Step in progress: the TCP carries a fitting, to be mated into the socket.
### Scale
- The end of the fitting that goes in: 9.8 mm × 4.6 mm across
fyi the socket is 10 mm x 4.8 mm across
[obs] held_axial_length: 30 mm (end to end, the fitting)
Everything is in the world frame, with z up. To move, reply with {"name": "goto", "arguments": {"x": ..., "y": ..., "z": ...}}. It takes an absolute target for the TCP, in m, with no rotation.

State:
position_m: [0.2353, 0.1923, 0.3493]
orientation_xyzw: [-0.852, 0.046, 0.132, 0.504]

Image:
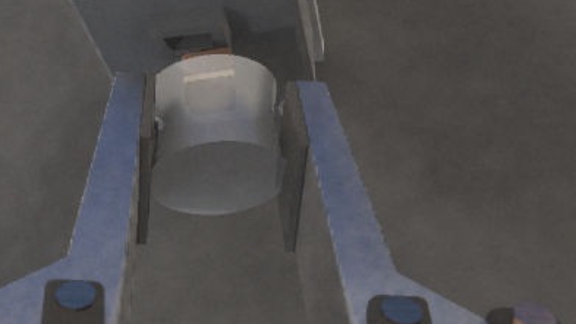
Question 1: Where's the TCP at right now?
[0.2353, 0.1923, 0.3493]

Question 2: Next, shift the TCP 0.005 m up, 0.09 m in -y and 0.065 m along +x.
{"name": "goto", "arguments": {"x": 0.3003, "y": 0.1023, "z": 0.3543}}
